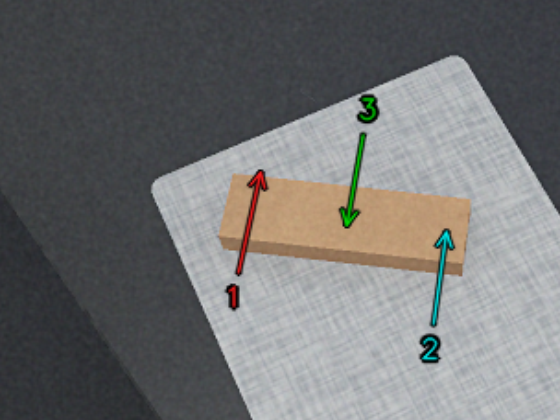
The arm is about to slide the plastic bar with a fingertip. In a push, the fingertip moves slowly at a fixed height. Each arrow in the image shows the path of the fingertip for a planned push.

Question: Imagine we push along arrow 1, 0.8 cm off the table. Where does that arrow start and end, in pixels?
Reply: From (238, 272) to (260, 172)

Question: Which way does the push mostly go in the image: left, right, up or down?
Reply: up

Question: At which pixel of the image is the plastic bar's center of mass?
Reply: (346, 224)

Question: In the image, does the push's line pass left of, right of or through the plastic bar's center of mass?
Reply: Left of it

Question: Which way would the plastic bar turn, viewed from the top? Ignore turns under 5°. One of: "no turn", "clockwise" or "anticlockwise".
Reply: clockwise
